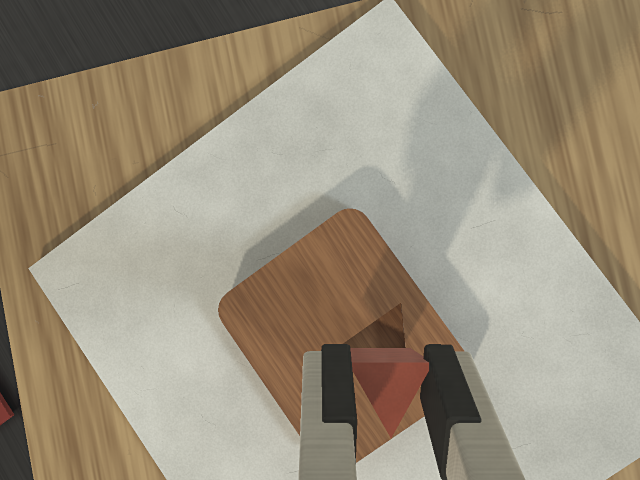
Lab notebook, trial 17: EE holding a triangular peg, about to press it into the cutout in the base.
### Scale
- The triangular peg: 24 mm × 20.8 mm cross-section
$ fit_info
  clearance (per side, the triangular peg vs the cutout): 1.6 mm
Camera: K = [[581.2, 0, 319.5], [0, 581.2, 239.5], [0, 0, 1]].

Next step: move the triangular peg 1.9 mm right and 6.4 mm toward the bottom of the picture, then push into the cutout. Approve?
No. That move goes the wrong way. Swing the triangular peg's rear end 7 degrees left and 3 degrees toward the bottom of the picture, pivoting on its tip. Roll it 36 degrees counterclockwise, as seen from its rear end. Shift the triangular peg 1.9 mm right and 6.4 mm toward the top of the picture. Then slide it straight in.
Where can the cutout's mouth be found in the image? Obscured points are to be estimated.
x=381, y=345
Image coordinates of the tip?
x=376, y=368
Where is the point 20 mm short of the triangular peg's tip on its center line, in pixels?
x=382, y=377
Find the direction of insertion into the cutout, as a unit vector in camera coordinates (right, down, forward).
[0.11, 0.03, 0.99]
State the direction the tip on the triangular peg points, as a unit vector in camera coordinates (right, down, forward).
[-0.01, 0.08, 1.00]
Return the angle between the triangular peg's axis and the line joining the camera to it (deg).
10 degrees
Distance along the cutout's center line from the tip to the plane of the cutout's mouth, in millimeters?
Hard to tell from nearly end-on: roughly 0 to 17 mm. A side view would help.
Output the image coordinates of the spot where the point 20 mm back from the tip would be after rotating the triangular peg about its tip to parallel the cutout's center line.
x=374, y=380
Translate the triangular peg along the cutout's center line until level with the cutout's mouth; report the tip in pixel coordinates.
x=376, y=362
